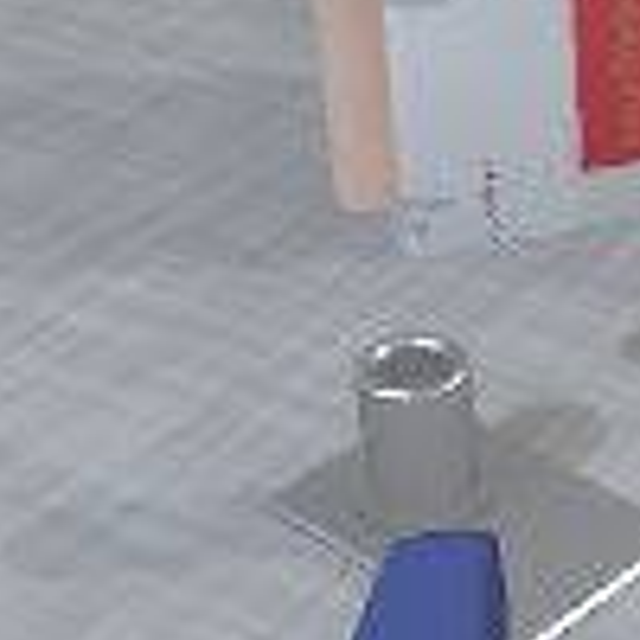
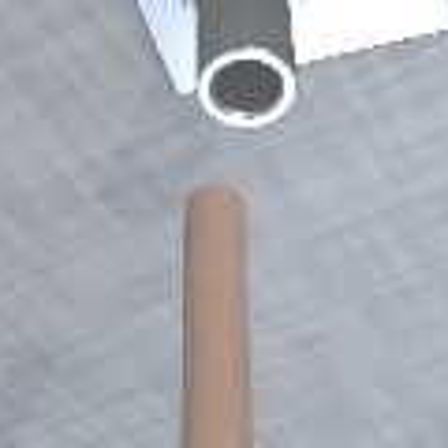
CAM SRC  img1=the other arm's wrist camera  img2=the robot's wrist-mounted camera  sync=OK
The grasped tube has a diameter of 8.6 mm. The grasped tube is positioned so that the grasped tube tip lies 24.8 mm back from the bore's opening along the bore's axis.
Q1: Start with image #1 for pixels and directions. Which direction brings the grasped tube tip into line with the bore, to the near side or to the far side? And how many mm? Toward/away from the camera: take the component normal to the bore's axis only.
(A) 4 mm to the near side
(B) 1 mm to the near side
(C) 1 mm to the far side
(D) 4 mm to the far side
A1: A

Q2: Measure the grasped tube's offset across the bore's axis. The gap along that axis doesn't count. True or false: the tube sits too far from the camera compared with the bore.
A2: True

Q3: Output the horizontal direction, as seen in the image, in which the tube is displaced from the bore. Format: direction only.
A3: left

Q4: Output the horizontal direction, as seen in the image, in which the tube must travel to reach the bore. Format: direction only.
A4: right
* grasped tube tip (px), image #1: (368, 194)
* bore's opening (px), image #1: (412, 362)
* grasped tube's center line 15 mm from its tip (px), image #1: (358, 95)
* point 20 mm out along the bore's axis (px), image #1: (400, 239)
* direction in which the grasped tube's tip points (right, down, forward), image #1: [-0.03, 0.84, 0.53]
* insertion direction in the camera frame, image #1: [-0.03, 0.84, 0.53]
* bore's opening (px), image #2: (246, 89)
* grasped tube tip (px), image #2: (214, 206)
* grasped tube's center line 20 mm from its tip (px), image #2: (215, 311)
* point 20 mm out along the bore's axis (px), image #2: (249, 174)
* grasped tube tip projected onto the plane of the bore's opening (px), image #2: (213, 98)
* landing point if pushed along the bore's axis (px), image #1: (384, 348)
